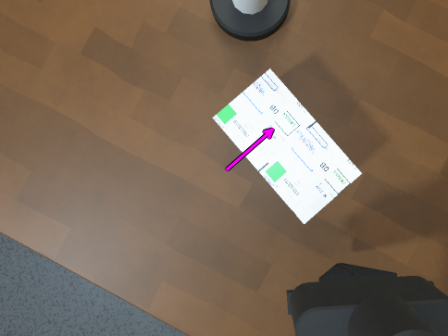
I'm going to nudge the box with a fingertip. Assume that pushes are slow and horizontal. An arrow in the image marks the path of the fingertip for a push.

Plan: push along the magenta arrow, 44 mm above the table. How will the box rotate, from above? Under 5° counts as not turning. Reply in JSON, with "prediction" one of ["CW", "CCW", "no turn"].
{"prediction": "CW"}
